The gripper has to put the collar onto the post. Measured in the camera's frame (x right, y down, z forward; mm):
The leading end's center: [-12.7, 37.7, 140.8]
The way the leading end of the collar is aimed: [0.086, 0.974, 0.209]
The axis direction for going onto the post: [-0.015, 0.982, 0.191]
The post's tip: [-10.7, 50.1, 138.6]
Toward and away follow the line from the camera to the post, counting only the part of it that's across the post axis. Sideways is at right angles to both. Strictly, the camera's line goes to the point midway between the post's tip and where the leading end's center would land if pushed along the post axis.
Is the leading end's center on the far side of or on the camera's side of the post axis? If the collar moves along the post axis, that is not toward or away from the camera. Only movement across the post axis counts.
Far side
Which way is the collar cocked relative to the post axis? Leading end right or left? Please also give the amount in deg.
Right, 5.9°
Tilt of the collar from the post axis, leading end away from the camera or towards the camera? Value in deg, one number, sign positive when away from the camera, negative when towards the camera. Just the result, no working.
+0.6
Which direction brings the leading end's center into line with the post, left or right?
Right
